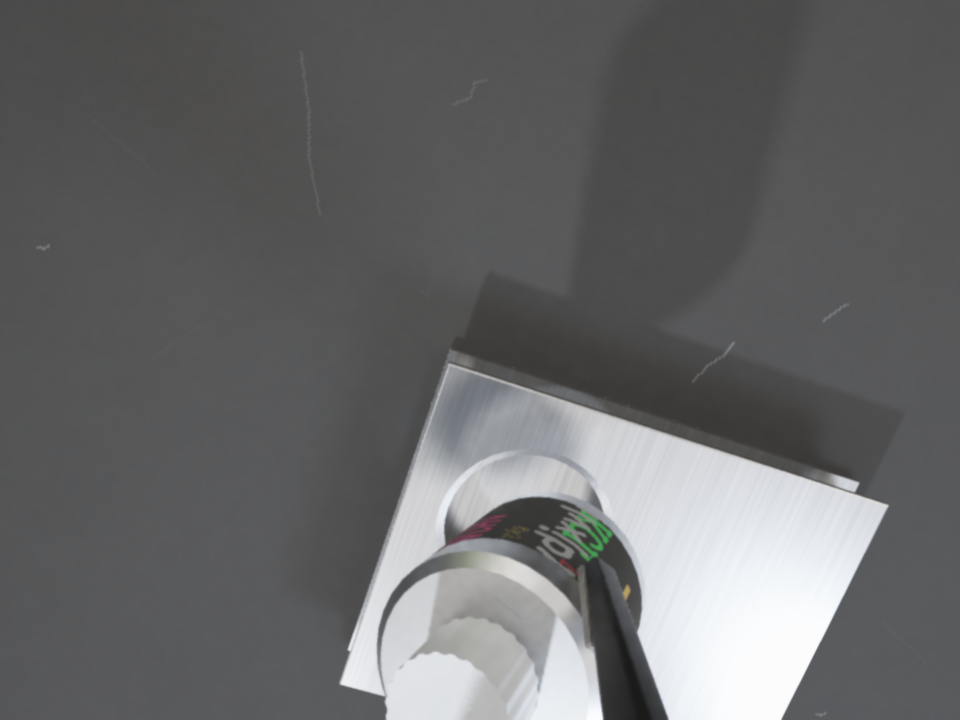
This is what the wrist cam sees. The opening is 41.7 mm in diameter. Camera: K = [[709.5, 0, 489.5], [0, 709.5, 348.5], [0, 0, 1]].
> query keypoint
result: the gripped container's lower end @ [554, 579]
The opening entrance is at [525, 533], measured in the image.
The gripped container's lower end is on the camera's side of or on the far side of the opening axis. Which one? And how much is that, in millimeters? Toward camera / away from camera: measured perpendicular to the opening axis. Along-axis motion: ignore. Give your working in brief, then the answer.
Leading end at [554, 579], opening at [525, 533]
Gap along the axis ≈ 32.3 mm
Pushed straight in, it lands at [538, 510]
Its miss has a component of 20.2 px towards the camera
Scale that way ≈ 3.59 px/mm
Offset = 20.2 / 3.59 = 5.6 mm
Final answer: camera's side, 5.6 mm

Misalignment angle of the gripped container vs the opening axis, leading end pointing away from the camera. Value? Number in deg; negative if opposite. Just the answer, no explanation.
14

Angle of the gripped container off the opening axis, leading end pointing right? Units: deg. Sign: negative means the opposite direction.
21
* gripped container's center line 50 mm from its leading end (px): [459, 704]
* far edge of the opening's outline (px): [538, 604]
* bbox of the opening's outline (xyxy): [443, 457, 606, 605]
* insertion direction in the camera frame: [-0.03, -0.23, 0.97]
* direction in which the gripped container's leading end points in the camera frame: [0.36, -0.06, 0.93]
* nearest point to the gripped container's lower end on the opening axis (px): [537, 607]
